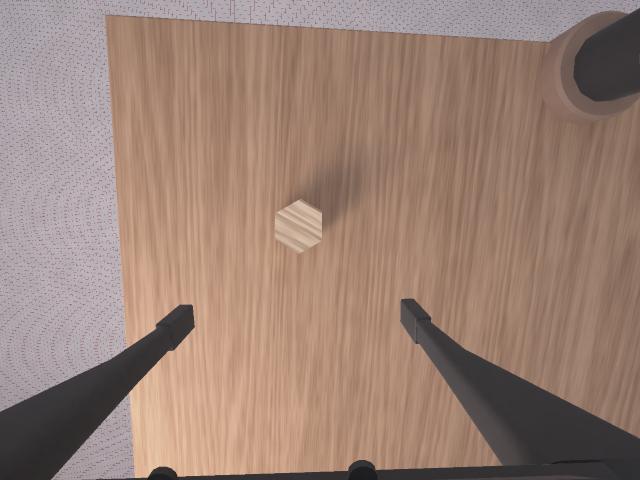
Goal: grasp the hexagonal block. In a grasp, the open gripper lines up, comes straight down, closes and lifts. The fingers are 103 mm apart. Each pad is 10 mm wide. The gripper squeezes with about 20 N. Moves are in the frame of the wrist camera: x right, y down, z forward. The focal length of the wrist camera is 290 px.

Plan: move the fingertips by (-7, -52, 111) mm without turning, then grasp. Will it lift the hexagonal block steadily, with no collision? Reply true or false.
true
